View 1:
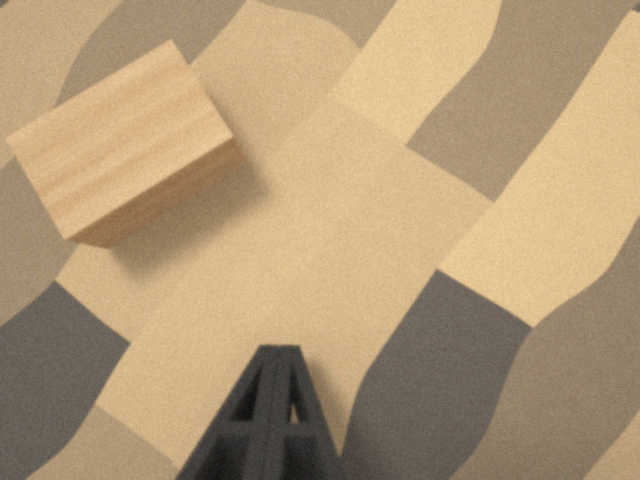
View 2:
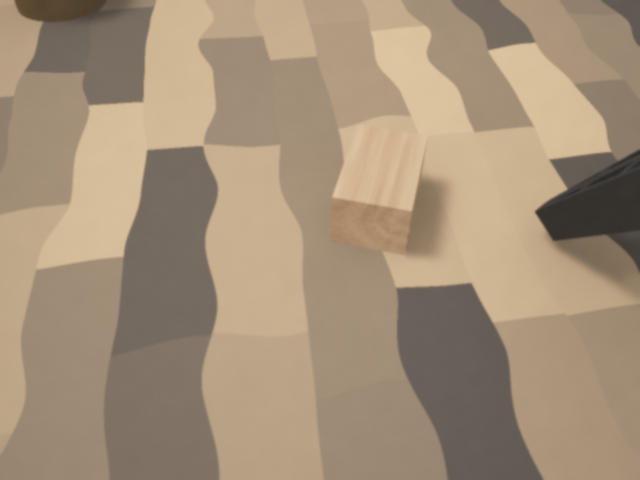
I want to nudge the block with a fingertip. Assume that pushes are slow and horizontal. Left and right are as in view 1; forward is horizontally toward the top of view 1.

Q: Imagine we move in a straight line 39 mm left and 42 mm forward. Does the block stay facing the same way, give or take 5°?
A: No

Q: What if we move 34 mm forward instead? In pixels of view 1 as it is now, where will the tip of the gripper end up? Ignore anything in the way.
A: [281, 225]

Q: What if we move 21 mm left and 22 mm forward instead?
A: [197, 272]

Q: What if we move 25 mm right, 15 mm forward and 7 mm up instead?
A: [388, 303]
